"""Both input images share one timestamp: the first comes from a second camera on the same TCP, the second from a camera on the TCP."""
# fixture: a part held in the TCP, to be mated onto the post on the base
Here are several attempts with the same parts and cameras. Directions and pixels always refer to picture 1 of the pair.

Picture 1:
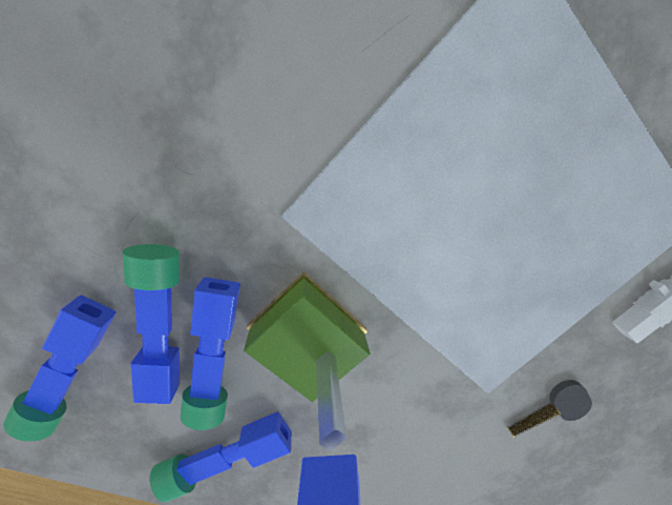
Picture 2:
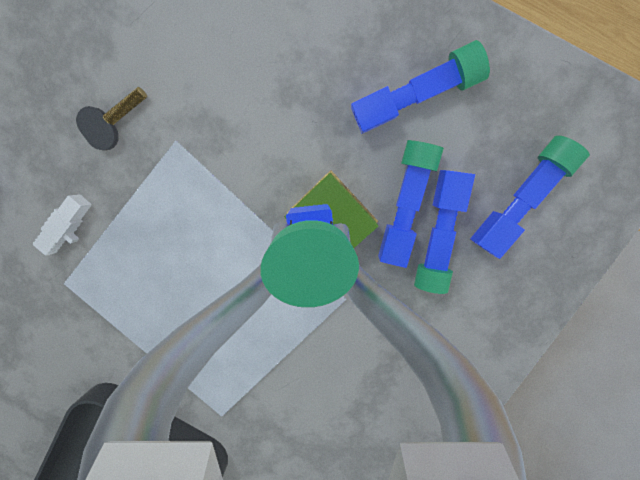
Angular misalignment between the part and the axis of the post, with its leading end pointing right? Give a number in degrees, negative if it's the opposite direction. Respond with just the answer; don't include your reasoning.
6
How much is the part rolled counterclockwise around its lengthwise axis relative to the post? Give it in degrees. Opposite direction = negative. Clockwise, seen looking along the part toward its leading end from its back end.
-38
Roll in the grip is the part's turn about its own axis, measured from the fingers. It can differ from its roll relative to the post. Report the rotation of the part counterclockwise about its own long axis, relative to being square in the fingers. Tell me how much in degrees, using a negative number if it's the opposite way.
7
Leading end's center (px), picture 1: (331, 471)
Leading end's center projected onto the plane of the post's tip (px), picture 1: (329, 449)
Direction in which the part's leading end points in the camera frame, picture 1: [0.02, -0.37, 0.93]

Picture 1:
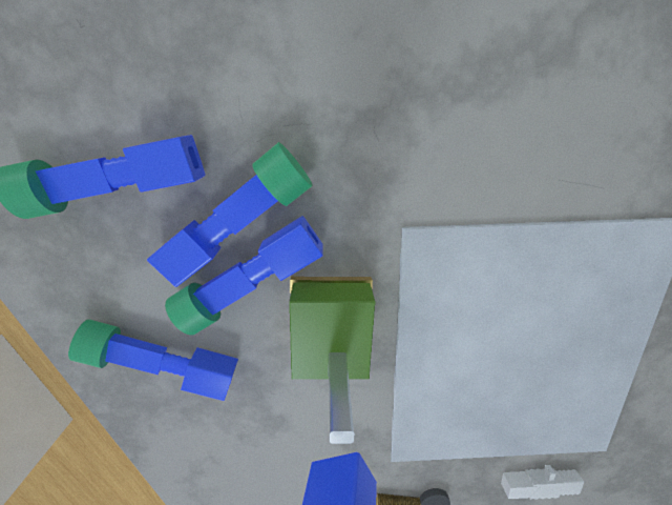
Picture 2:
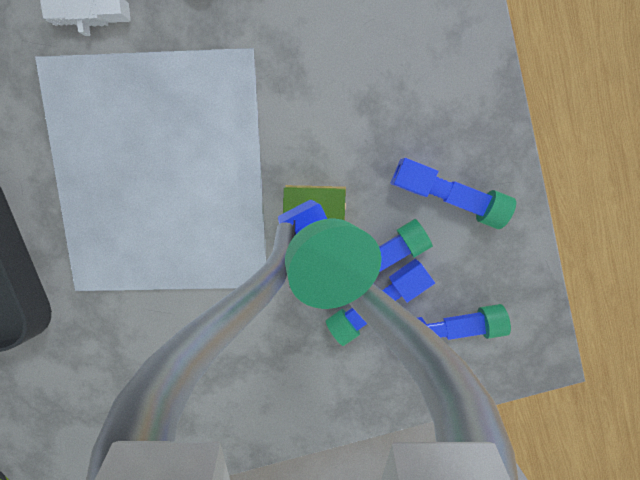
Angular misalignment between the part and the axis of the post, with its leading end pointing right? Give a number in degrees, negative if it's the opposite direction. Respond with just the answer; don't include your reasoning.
10
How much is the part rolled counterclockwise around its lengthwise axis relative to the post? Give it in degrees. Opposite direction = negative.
28
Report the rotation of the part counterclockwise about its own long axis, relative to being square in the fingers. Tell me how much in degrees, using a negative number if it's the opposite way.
28
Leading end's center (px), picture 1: (344, 471)
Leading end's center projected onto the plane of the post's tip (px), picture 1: (341, 437)
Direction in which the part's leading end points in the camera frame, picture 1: [0.15, -0.37, 0.92]
